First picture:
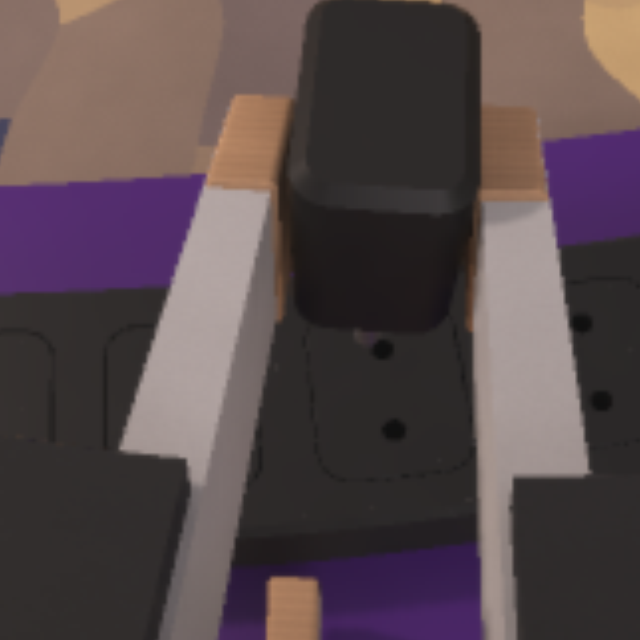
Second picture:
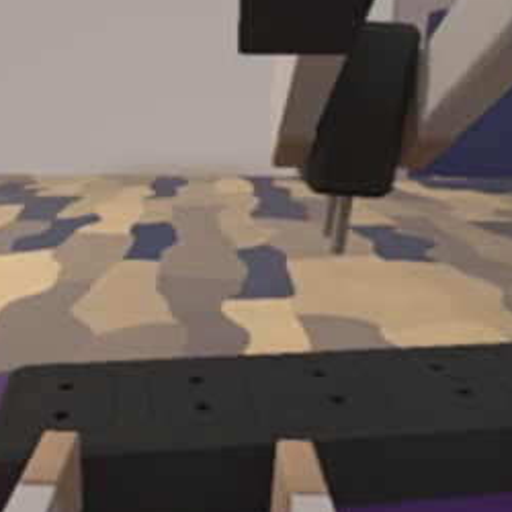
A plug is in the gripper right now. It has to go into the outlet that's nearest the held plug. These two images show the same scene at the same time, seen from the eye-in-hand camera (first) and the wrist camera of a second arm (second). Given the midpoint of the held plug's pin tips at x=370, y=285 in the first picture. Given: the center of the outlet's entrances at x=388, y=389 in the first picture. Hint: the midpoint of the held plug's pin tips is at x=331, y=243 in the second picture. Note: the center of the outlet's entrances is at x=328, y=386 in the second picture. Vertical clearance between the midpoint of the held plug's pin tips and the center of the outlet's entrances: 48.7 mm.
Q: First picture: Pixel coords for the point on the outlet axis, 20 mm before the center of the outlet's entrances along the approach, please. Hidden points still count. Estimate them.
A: x=388, y=350

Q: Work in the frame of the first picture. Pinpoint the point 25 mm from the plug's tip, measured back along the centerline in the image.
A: x=376, y=217

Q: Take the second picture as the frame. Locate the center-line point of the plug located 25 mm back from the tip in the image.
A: x=344, y=159

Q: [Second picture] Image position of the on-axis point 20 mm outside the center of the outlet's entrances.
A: x=333, y=330

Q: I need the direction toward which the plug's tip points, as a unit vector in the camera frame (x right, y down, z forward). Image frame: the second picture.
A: [-0.06, 0.91, 0.41]

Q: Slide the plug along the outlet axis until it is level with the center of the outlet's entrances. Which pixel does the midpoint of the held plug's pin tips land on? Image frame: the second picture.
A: x=319, y=386

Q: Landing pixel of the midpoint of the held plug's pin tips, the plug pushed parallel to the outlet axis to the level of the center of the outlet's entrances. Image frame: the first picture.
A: x=373, y=391

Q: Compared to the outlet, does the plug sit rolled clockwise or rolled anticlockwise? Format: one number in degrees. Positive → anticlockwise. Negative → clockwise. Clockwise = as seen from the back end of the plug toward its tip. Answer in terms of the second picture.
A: -10

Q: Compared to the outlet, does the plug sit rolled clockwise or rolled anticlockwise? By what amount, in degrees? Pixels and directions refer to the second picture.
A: 10 degrees clockwise

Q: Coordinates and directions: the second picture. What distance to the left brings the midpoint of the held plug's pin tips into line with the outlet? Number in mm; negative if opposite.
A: -2.9

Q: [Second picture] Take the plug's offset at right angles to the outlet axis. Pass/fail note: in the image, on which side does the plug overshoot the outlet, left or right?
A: Left

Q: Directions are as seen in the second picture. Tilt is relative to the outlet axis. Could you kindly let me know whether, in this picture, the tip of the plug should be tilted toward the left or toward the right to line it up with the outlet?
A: The tip should be tilted toward the right.

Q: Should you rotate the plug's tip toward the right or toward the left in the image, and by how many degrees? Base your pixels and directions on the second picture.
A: Toward the right, 4°

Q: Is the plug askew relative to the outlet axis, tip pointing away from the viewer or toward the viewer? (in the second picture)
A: away

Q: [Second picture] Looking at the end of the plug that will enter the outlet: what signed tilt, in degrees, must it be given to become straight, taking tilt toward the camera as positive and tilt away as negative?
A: 2°

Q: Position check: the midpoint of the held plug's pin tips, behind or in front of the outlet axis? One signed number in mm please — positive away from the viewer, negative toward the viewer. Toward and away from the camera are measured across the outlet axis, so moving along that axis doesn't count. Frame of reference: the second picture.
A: -1.3

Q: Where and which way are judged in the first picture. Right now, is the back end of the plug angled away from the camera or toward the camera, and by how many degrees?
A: Toward the camera, 3 degrees
